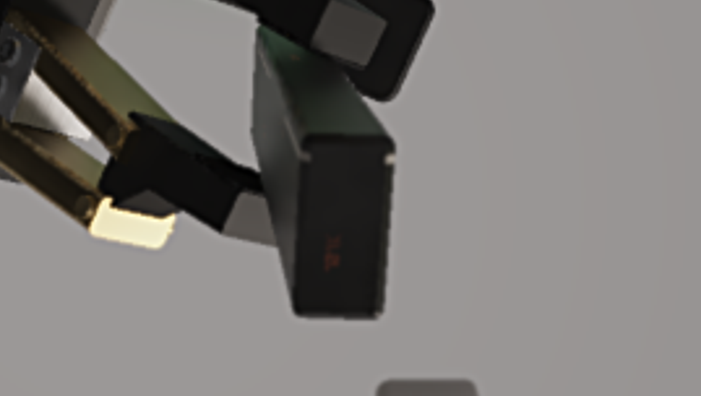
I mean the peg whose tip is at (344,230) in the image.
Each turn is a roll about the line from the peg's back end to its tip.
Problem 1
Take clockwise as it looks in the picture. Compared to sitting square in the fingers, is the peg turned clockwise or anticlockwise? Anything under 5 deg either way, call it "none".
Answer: anticlockwise

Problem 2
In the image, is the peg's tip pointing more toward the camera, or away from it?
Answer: toward

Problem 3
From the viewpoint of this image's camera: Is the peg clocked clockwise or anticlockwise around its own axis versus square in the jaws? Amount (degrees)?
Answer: anticlockwise, 22 deg
